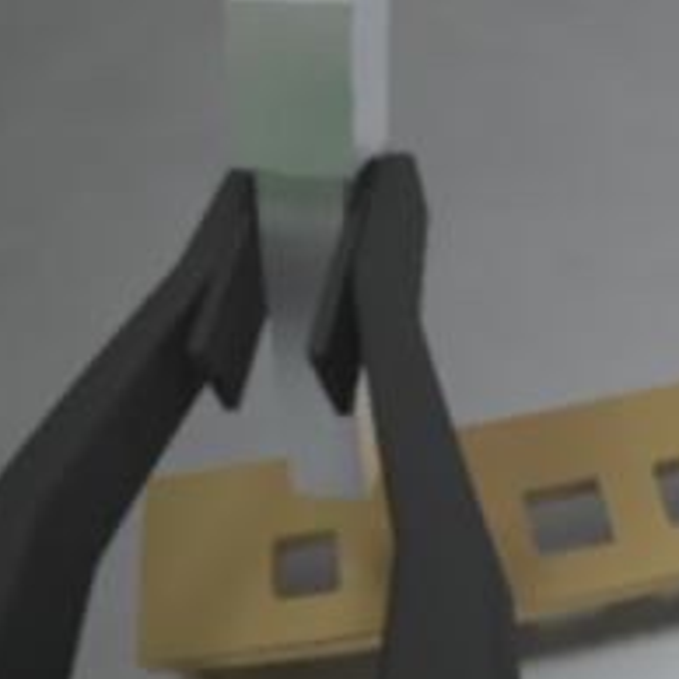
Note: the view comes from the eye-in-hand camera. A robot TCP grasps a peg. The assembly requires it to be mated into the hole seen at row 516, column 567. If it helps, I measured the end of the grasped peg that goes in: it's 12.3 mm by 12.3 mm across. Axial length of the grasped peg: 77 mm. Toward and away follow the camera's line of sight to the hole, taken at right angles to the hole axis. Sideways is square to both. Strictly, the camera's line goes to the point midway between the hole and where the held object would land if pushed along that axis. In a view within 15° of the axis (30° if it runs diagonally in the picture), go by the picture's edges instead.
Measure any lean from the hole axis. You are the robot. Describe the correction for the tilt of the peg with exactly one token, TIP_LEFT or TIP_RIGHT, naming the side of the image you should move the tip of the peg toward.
TIP_RIGHT
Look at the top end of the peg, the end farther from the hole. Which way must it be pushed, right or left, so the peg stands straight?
Left
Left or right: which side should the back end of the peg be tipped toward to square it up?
Left
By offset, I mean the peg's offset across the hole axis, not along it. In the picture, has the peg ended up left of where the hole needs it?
Yes
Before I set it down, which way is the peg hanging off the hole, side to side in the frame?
Left
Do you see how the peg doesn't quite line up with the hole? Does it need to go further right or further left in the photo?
It needs to go further right.
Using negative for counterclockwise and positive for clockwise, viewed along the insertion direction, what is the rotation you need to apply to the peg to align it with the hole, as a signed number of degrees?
-14°
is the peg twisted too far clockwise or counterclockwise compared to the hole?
clockwise
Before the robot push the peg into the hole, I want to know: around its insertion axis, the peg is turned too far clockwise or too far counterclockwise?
Too far clockwise
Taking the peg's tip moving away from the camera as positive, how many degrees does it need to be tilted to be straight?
19°
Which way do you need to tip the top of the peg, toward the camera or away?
toward
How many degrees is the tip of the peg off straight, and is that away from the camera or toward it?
19°, toward the camera
